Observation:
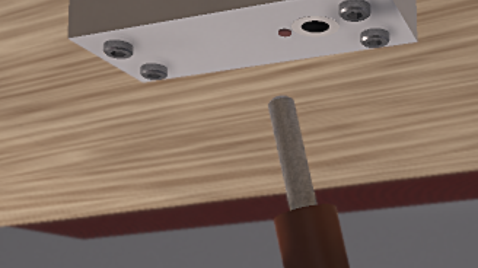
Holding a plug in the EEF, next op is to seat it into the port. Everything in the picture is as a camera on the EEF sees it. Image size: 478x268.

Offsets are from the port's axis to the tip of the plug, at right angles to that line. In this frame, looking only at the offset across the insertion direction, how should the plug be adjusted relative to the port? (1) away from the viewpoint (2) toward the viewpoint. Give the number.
2
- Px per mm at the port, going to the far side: 2.9
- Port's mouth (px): [315, 26]
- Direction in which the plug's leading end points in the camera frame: [-0.22, -0.96, 0.16]
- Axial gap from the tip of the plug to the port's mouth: 10 mm
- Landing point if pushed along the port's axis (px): [279, 33]
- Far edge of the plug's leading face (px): [280, 102]
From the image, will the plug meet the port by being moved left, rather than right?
No
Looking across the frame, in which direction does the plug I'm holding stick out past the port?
To the left.
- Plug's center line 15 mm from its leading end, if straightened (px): [280, 197]
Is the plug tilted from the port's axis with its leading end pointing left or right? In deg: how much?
Left, 11.5 deg
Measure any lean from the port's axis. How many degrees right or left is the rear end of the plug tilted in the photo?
11.5° right.
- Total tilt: 11.8 deg
